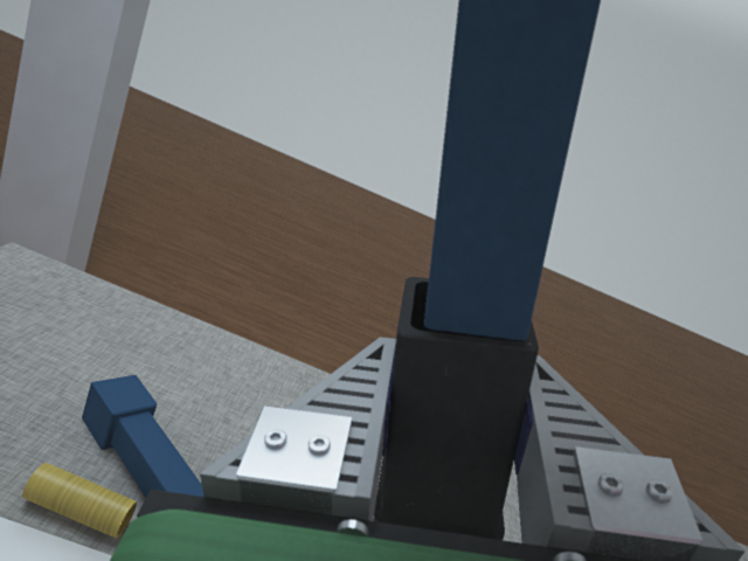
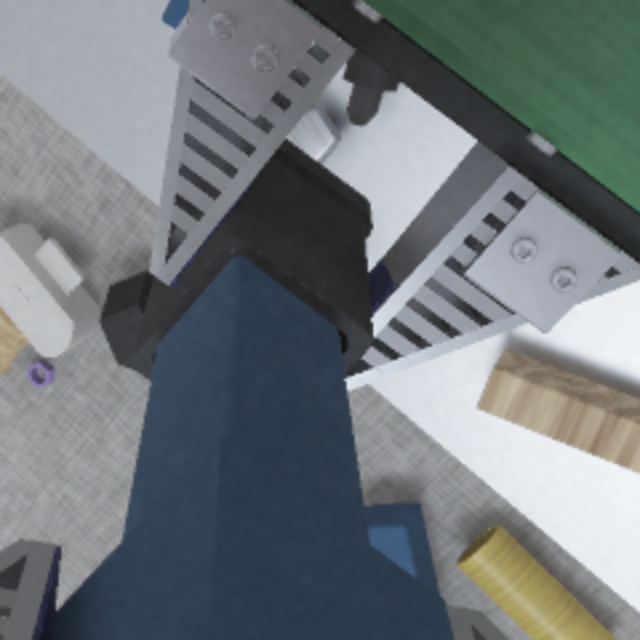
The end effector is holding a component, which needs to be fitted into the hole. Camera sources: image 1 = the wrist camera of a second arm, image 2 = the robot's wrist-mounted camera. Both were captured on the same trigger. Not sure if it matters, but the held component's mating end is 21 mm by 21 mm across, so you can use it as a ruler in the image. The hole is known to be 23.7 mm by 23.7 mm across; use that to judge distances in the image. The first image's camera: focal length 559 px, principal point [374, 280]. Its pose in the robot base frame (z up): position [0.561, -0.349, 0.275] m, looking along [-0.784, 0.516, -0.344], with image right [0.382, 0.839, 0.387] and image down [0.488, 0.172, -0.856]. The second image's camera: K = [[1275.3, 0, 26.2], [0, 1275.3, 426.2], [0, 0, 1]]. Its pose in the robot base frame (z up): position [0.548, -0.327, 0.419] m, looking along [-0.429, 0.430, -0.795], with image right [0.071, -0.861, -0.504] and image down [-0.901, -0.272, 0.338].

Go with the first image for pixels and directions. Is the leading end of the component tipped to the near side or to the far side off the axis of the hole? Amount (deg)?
far side, 3°

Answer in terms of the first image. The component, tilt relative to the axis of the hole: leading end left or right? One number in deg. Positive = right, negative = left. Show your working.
Leading end at [474, 310]
50 mm back along its center line: [512, 68]
If it were straight, that would be at [513, 67]
The difference has a component of 0.3 px left
At about 5.74 px/mm, that's 0.3 / 5.74 = 0.1 mm
Its tail end leans asin(0.1 / 50) = 0° that way
Answer: 0

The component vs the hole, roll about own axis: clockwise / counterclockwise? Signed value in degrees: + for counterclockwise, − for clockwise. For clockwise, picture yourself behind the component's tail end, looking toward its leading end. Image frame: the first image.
-2

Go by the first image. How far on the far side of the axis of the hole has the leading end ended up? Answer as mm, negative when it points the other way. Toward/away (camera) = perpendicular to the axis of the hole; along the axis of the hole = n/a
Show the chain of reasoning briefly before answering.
The first image: leading end at [474, 310], hole at [465, 308]
The second image: leading end at [246, 339], hole at [248, 352]
Let g be the gap along the axis, d the offset away from the first image's camera, and s the offset to the right in the first image
s ≈ 2.0 mm
In the first image it looks -0.1 mm out along the axis: 0.89 g + 0.46 d = -0.1
In the second image it looks -0.6 mm across the axis (right is positive): -0.61 d - 0.79 s = -0.6
Solving: g = 0.7 mm, d = -1.6 mm
Answer: -1.6

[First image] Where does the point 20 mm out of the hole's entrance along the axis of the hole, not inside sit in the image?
[478, 224]

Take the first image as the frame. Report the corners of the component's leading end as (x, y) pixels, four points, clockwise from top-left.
[433, 283], [517, 293], [523, 341], [426, 329]

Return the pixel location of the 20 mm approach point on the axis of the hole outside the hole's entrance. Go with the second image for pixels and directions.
[242, 410]

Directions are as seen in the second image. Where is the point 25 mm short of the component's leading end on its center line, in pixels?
[245, 406]

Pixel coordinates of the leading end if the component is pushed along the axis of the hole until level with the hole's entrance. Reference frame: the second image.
[246, 337]

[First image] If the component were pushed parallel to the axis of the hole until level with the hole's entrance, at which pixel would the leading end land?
[474, 313]
